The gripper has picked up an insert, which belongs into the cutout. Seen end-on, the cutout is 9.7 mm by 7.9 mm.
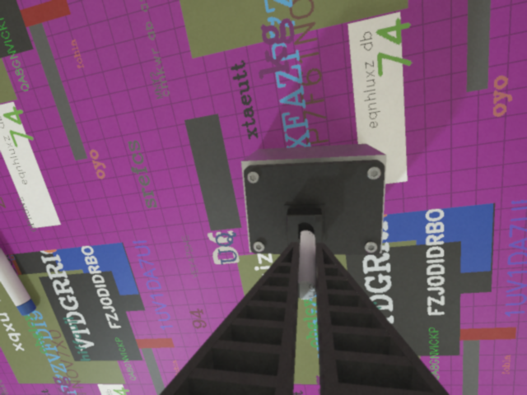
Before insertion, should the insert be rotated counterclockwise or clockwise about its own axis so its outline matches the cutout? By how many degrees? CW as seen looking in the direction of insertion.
counterclockwise, 2°
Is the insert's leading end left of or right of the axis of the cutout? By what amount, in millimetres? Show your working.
Tip at (306, 237), cutout at (304, 231)
Gap along the axis ≈ 6.8 mm
Pushed straight in, it lands at (306, 232)
Its miss has a component of 1.6 px right
Scale that way ≈ 1.98 px/mm
Offset = 1.6 / 1.98 = 0.8 mm
So: right, 0.8 mm
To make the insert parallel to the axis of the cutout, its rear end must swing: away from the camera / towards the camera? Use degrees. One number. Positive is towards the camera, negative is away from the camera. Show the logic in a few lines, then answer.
Tip at (306, 237)
30 mm back along its center line: (305, 277)
If it were straight, that would be at (305, 270)
The difference has a component of 7.2 px away from the camera
At about 2.26 px/mm, that's 7.2 / 2.26 = 3.2 mm
Its rear end leans asin(3.2 / 30) = 6° that way, so its tip points towards the camera
So: 6
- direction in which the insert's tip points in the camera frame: [0.15, -0.39, 0.91]
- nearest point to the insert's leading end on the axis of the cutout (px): (304, 237)
